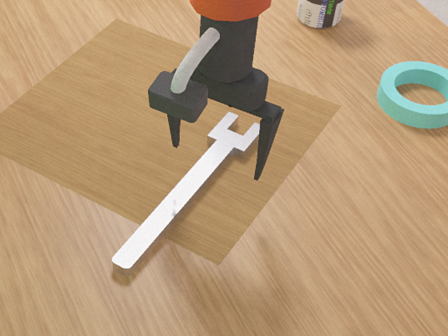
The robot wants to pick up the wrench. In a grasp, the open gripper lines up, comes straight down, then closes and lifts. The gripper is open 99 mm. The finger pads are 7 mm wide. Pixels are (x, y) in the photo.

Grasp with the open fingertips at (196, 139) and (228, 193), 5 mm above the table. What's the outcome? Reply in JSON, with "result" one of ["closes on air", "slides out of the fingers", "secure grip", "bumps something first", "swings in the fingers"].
{"result": "swings in the fingers"}
